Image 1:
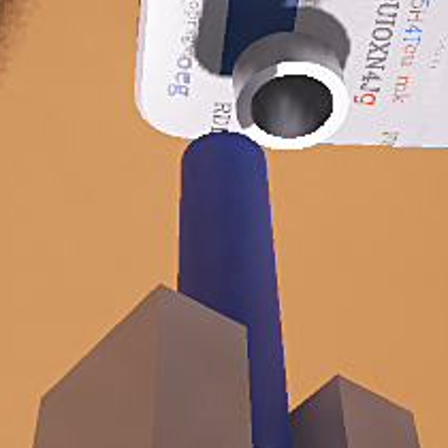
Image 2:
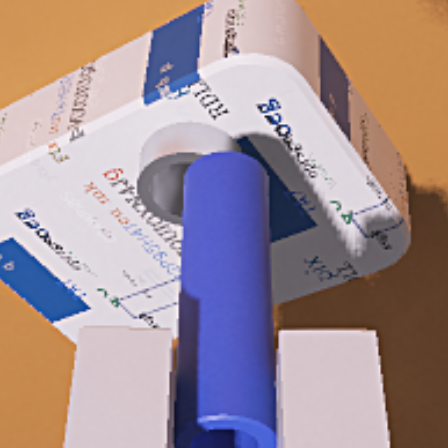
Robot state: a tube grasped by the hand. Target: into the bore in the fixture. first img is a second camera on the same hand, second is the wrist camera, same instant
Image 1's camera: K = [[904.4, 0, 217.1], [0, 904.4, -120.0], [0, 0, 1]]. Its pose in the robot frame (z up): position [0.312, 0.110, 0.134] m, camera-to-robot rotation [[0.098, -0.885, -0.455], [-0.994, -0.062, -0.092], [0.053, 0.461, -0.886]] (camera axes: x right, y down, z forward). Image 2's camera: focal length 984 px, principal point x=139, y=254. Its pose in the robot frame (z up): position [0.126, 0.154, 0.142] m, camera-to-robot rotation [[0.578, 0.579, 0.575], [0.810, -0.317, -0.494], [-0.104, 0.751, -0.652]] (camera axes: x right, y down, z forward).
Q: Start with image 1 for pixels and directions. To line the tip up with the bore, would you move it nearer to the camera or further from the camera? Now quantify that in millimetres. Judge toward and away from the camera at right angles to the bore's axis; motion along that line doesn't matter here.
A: 2.5 mm nearer
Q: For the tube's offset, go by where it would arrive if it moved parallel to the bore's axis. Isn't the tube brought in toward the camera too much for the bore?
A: No
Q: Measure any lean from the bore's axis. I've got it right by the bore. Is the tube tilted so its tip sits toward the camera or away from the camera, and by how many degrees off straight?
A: Tip away from the camera, 2°
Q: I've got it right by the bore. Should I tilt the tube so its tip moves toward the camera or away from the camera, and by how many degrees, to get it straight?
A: Tip toward the camera, 2°
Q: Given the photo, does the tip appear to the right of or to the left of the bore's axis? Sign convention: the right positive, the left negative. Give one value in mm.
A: -11.4
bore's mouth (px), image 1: x=292, y=106
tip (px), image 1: x=223, y=163
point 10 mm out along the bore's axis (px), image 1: x=300, y=154
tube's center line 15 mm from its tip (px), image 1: x=226, y=244
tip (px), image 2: x=225, y=181
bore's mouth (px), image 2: x=189, y=191
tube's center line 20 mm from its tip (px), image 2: x=225, y=282
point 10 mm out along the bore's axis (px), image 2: x=184, y=235
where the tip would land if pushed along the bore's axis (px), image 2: x=228, y=148
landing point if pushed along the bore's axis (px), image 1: x=220, y=128
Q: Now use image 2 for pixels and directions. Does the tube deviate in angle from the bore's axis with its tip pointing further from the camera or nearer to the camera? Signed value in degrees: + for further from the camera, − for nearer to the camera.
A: 0
